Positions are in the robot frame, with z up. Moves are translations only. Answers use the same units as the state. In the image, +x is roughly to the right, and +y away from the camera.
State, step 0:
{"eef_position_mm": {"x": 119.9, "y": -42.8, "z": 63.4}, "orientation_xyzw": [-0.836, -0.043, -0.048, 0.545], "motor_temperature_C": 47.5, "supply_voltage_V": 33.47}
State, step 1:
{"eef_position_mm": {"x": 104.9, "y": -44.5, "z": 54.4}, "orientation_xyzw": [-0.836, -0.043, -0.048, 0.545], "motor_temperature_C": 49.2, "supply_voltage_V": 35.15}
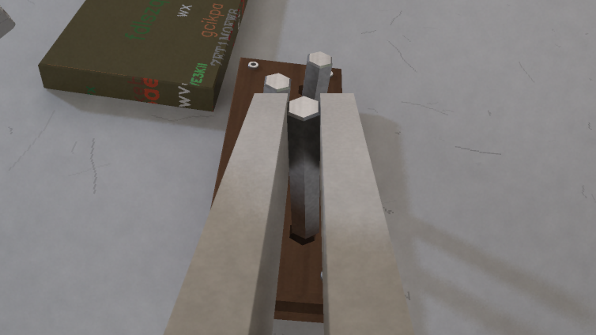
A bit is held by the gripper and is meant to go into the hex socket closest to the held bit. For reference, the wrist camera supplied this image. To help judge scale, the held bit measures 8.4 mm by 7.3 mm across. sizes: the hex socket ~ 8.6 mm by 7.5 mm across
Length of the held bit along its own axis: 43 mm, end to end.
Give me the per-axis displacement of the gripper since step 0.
{"x": -15.0, "y": -1.7, "z": -9.0}
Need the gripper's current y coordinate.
-44.5
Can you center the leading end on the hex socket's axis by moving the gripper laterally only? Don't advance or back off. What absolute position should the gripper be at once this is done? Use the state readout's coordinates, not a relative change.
{"x": 104.8, "y": -41.5, "z": 54.4}
